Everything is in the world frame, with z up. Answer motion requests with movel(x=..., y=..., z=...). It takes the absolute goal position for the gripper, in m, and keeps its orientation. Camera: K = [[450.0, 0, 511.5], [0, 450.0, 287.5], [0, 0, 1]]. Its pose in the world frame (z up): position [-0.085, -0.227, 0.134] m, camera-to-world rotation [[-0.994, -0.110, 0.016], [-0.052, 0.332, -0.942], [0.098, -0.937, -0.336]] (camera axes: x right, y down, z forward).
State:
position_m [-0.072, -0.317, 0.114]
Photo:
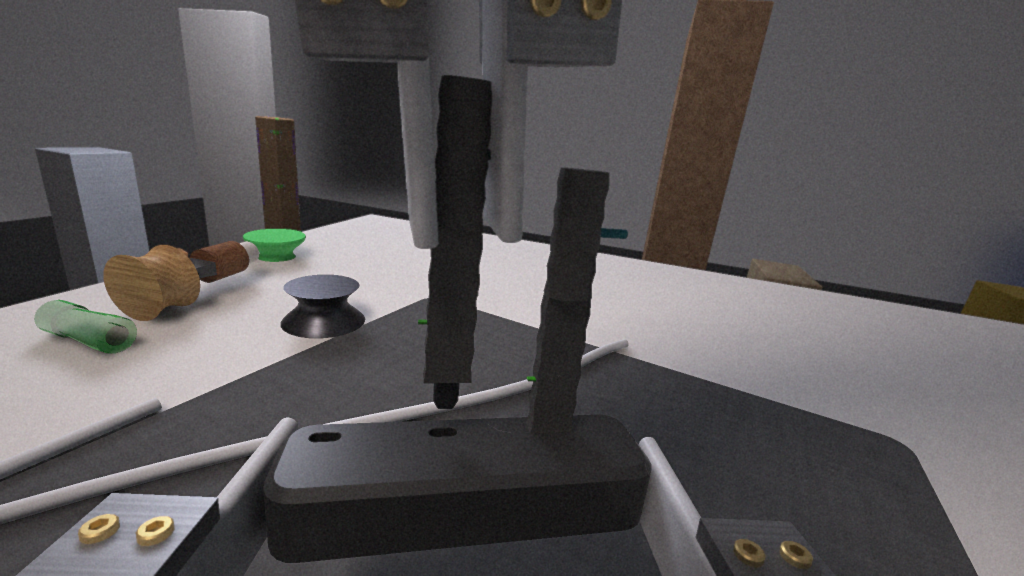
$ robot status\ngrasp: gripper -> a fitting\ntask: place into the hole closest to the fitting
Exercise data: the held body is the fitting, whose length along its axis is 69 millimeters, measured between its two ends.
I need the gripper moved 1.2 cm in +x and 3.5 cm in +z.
movel(x=-0.060, y=-0.317, z=0.149)

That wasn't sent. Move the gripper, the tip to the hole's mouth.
movel(x=-0.072, y=-0.317, z=0.107)
